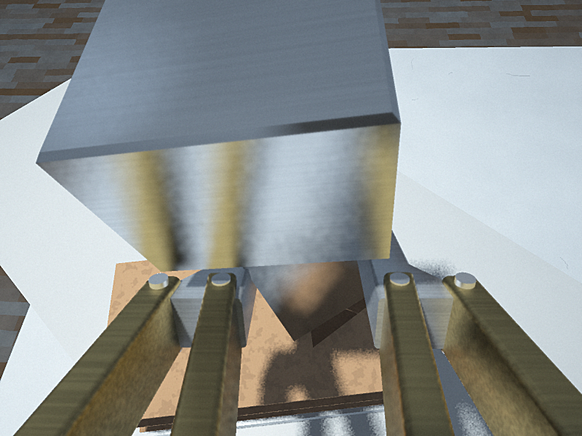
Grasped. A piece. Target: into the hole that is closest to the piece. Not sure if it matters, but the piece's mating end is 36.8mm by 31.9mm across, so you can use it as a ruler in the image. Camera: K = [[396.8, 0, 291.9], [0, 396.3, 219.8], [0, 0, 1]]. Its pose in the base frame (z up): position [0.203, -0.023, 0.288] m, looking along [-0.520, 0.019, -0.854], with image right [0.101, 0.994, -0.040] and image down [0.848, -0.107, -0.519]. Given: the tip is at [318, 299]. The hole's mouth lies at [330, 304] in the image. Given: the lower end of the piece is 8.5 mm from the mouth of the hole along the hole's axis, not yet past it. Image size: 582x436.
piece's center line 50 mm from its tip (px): [301, 250]
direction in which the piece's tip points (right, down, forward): [0.17, 0.50, 0.85]
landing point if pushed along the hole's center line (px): [318, 305]
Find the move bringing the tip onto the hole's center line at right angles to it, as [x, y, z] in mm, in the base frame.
[-0.1, 6.0, 0.0]
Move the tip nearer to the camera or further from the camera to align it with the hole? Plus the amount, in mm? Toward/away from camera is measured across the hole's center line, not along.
further, 1 mm
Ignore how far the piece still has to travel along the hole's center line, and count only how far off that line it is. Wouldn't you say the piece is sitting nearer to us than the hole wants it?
Yes
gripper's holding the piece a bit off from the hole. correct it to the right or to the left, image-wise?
to the right
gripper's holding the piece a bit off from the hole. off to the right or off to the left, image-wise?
to the left
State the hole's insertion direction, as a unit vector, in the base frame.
[0.00, 0.00, -1.00]
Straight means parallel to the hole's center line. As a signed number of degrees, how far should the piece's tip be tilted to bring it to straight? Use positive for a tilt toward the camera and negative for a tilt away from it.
+2°
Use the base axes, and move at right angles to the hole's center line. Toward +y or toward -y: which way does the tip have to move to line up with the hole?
+y
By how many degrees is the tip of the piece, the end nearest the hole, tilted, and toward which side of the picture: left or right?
7° to the right
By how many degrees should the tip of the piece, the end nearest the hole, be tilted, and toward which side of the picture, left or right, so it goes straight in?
7° to the left
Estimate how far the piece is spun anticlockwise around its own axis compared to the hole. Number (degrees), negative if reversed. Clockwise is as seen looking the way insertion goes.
-7
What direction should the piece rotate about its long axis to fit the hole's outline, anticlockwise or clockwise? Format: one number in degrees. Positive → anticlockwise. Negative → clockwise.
7
